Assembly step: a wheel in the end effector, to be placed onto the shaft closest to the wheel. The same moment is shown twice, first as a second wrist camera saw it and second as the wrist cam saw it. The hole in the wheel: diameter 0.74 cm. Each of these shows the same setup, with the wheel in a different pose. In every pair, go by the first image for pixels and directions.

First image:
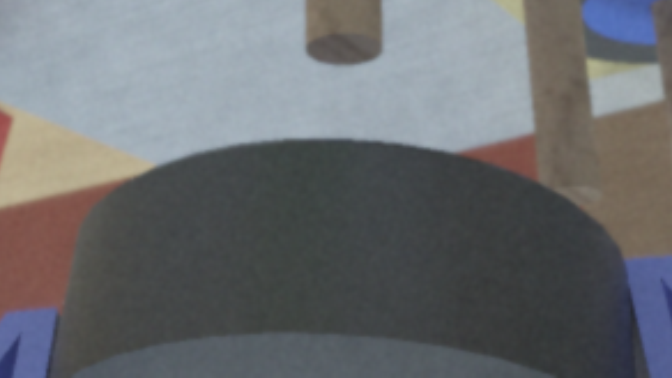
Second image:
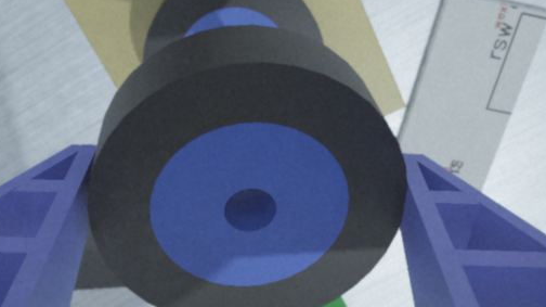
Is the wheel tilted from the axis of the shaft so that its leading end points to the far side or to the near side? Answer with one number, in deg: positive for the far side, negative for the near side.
8

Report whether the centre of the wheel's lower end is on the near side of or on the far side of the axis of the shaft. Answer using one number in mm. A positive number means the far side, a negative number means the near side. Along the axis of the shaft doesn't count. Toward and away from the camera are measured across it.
1.2

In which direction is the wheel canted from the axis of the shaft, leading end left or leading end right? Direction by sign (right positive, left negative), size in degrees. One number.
4
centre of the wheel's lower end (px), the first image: [350, 268]
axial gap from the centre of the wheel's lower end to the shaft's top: 18.4 mm

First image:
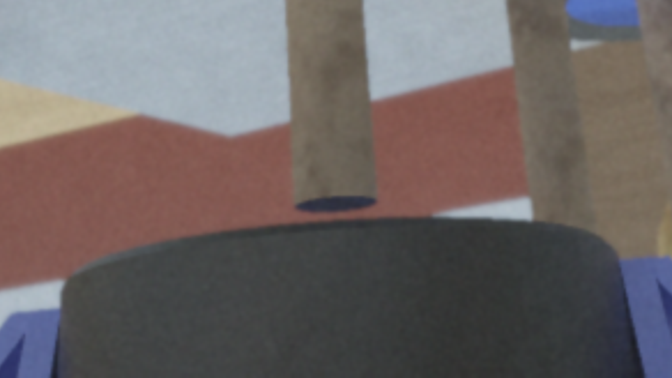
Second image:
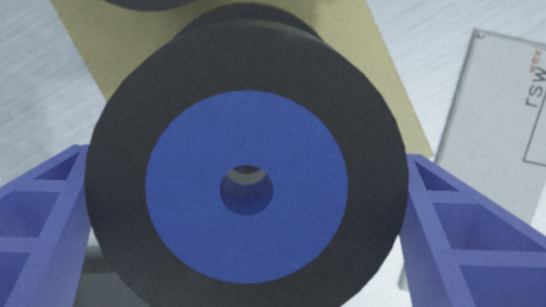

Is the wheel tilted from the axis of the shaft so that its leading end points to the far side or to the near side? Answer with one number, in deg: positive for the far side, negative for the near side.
0

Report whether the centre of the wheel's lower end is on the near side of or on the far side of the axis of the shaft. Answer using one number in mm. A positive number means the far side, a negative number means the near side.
0.0

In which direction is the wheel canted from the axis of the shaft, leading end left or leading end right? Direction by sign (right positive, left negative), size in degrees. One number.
0
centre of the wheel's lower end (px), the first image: [340, 268]
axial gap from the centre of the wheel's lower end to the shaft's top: 5.0 mm

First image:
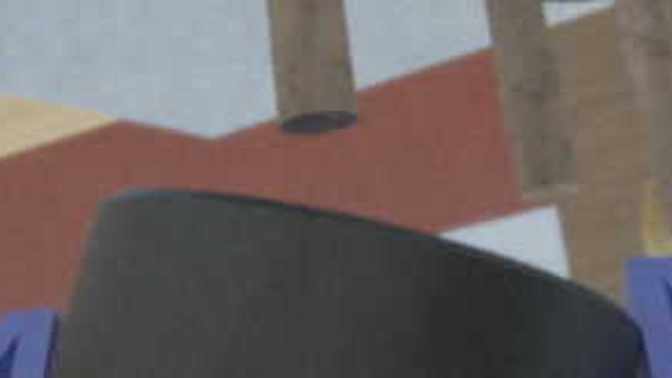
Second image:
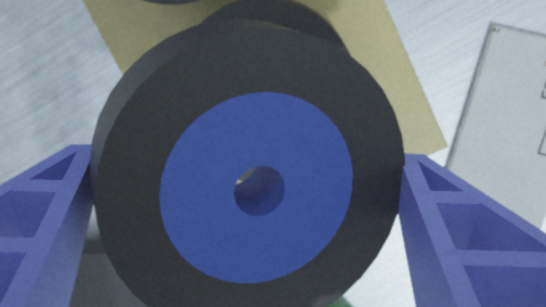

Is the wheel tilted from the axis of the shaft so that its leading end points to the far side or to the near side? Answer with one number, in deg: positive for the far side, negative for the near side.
-1

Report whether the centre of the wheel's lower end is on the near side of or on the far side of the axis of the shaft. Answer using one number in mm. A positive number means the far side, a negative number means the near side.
-0.3

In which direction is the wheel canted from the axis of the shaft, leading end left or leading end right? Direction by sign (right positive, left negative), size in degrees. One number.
20
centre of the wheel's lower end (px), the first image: [364, 267]
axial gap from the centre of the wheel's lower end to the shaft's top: 12.2 mm

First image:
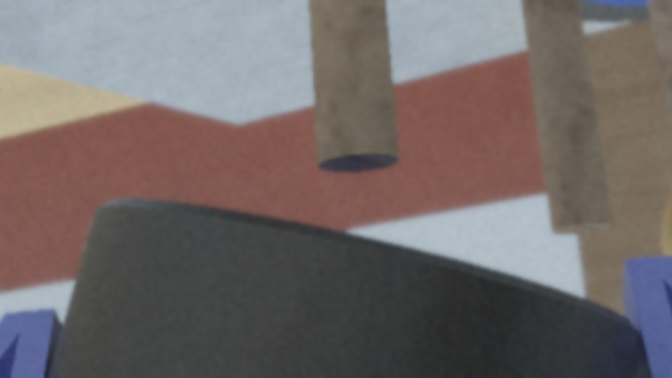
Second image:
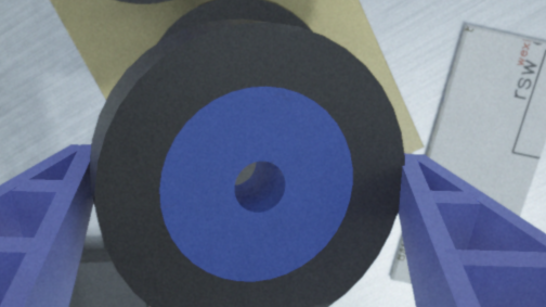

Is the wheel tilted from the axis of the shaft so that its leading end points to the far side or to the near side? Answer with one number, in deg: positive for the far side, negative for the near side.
-3

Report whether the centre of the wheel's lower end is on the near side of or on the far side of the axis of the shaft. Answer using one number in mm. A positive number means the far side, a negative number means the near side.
-1.4

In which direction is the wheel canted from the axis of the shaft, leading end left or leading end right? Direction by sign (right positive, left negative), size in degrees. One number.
16
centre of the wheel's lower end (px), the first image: [365, 267]
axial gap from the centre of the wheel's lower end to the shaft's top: 8.6 mm

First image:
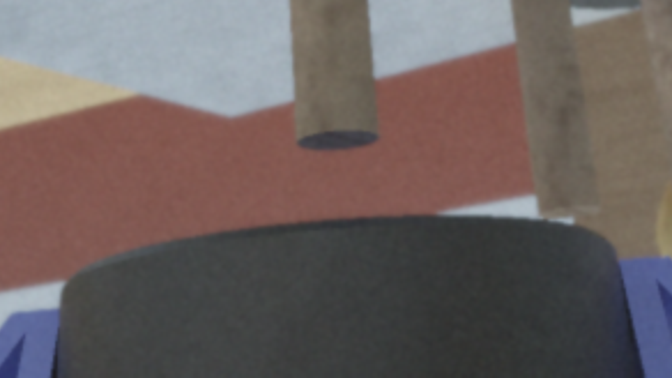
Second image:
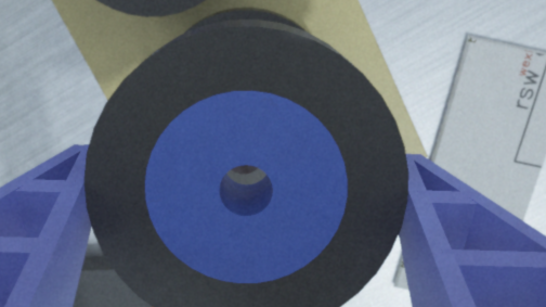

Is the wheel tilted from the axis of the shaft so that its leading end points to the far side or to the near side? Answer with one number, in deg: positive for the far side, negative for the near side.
0

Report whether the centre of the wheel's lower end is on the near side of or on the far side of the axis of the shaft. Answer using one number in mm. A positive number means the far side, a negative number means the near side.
1.5

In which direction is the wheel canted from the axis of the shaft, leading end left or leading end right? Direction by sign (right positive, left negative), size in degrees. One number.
0
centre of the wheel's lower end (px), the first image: [339, 268]
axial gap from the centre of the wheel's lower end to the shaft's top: 9.8 mm

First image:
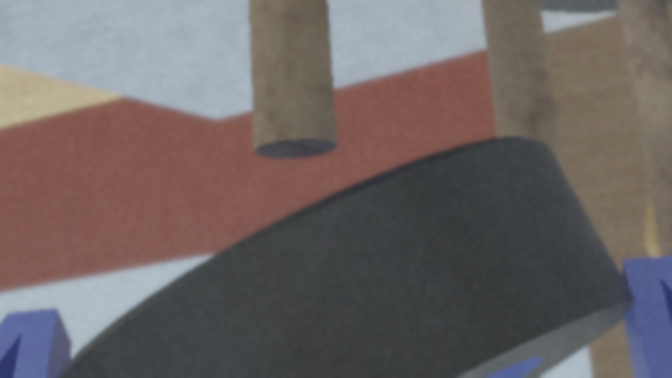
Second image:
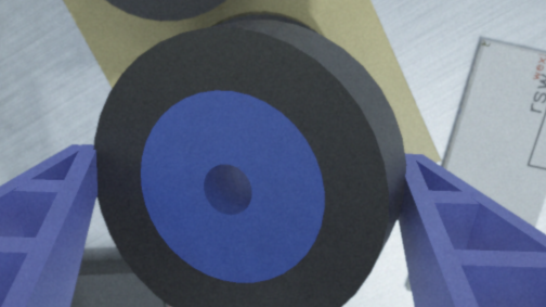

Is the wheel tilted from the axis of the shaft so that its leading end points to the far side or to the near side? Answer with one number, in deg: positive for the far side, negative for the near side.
3

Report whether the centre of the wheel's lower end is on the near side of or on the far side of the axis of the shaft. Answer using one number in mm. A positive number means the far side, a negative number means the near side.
2.4

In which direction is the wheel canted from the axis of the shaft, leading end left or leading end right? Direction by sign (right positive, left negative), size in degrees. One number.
-22
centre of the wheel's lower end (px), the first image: [307, 273]
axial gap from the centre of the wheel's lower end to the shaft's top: 9.4 mm
